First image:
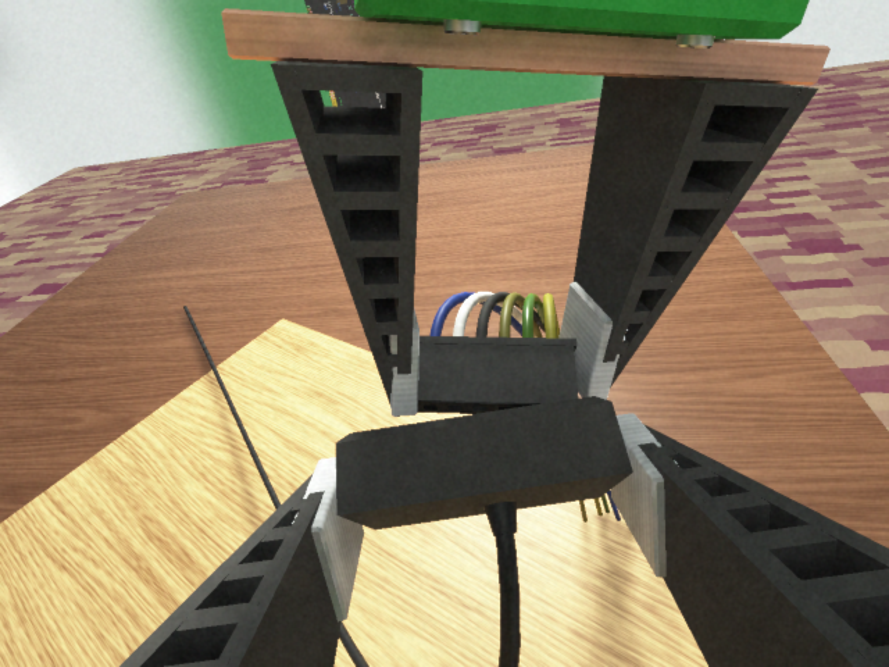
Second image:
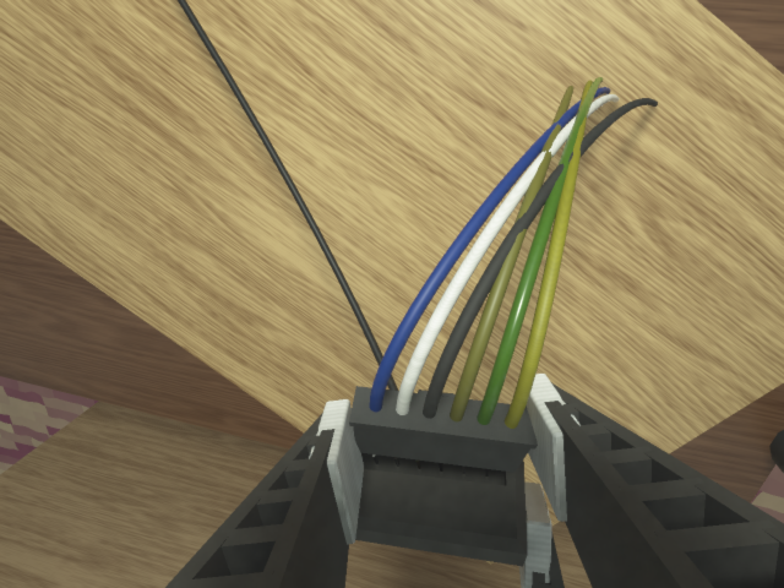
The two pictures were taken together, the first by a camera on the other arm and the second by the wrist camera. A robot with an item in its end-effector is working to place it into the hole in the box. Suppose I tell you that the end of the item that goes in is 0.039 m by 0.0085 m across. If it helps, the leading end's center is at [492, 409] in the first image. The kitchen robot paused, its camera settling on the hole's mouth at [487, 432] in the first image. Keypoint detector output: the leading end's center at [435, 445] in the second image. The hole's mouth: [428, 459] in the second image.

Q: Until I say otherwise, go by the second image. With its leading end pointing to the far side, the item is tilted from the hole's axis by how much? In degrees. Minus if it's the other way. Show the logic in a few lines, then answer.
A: Leading end at [435, 445]
10 mm back along its center line: [439, 428]
If it were straight, that would be at [431, 428]
The difference has a component of 1.0 px to the near side
At about 4.07 px/mm, that's 1.0 / 4.07 = 0.2 mm
Its back end leans asin(0.2 / 10) = 1° that way, so its leading end points to the far side
Final answer: 1
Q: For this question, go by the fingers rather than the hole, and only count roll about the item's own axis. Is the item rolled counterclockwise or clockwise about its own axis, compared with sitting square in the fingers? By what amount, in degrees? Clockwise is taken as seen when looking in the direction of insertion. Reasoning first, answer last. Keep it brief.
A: Across its leading end, its midline runs from [358, 436] to [513, 455]
Square in the fingers, that would run from [357, 450] to [511, 441]
So it's rolled about 11° clockwise
Final answer: clockwise, 11°
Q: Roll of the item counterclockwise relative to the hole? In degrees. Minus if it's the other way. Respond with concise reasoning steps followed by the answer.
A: Across its leading end, its midline runs from [358, 436] to [513, 455]
Matched to the hole, that would run from [359, 432] to [513, 459]
So it's rolled about 3° counterclockwise
Final answer: 3
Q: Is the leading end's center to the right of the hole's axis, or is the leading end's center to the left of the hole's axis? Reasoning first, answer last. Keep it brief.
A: Leading end at [435, 445], hole at [428, 459]
Gap along the axis ≈ 5.8 mm
Pushed straight in, it lands at [436, 454]
Its miss has a component of 9.3 px right
Scale that way ≈ 3.82 px/mm
Offset = 9.3 / 3.82 = 2.4 mm
Final answer: right
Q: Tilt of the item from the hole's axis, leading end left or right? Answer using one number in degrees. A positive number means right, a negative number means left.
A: -10
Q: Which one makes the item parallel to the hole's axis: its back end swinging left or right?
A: left
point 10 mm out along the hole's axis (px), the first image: [481, 392]
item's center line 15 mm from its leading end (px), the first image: [492, 353]
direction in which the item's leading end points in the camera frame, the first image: [-0.05, 0.88, -0.46]
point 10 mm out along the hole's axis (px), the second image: [424, 443]
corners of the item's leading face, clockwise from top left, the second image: [361, 420], [512, 439], [514, 472], [355, 452]
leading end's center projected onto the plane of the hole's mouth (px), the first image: [496, 433]
